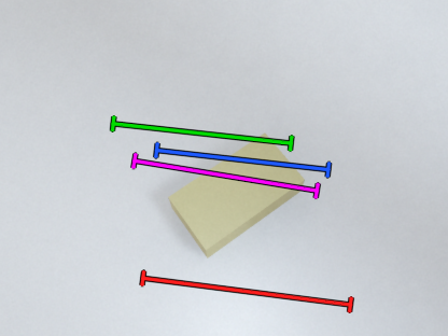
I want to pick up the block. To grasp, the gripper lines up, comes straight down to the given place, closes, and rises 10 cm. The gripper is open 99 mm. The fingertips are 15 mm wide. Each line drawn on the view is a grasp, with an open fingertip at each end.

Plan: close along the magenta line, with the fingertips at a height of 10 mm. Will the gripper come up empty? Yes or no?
No
